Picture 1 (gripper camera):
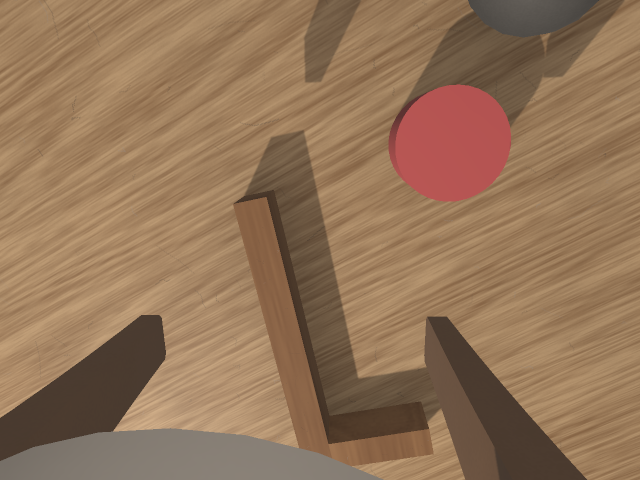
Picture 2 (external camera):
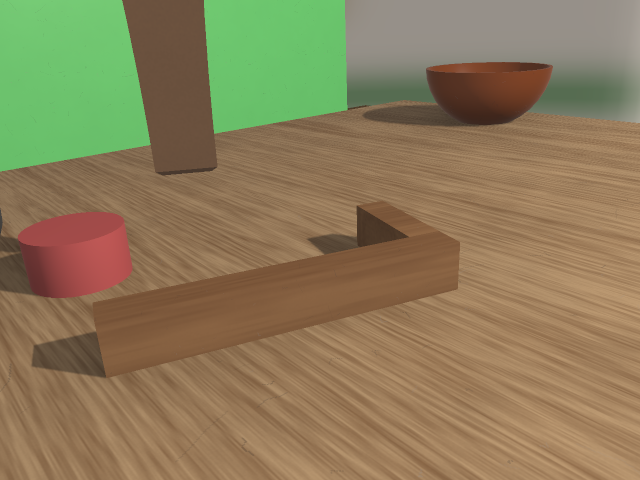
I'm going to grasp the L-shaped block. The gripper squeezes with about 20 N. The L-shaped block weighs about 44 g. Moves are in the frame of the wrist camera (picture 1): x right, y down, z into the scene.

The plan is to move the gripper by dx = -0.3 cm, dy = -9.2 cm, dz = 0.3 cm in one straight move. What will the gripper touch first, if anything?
Nothing
